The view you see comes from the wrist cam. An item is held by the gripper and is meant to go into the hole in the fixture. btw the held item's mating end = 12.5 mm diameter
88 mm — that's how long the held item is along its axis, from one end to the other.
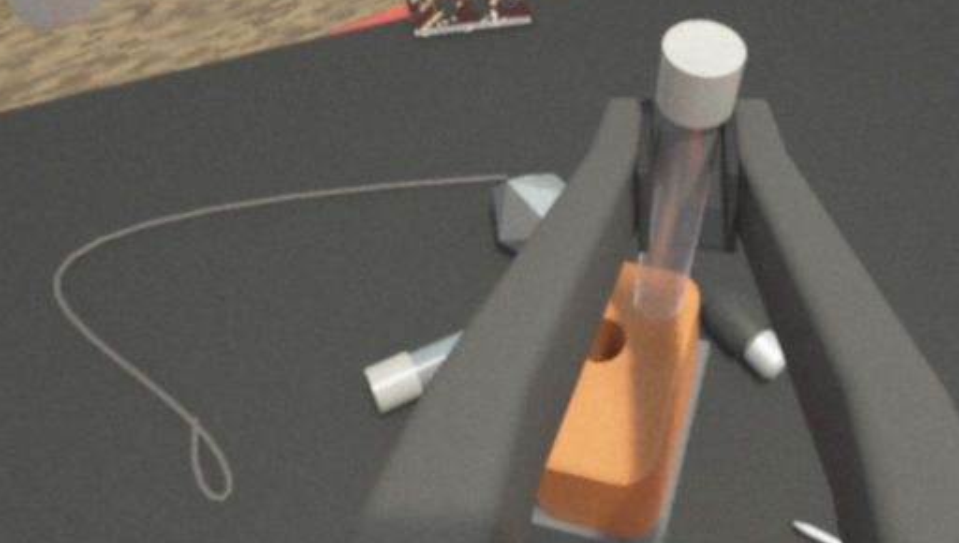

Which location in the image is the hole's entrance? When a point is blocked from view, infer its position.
(600, 339)
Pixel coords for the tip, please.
(657, 302)
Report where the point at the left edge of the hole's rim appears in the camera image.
(575, 342)
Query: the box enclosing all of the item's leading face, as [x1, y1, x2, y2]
[636, 283, 679, 321]
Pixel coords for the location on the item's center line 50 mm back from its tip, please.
(680, 179)
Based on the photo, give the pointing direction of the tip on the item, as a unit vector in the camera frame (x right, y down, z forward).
[-0.11, 0.65, 0.75]
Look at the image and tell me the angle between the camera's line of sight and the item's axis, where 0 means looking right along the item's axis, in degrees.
32°
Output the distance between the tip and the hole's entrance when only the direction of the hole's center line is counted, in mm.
11 mm
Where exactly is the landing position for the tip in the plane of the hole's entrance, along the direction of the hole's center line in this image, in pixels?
(658, 324)
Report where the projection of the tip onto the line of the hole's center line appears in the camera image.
(597, 318)
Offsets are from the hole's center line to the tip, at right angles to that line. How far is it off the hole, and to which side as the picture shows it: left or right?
16 mm to the right
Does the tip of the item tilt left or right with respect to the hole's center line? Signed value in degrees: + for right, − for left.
-7
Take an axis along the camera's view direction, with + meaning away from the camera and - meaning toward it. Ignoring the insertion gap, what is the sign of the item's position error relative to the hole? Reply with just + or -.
+
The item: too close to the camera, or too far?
Too far
